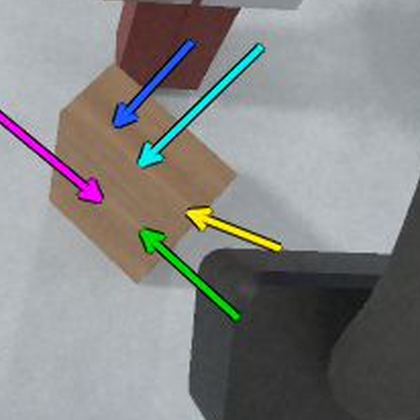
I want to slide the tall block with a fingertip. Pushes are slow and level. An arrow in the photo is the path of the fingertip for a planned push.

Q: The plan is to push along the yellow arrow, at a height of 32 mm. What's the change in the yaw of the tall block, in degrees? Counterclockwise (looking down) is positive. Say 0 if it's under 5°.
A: 0
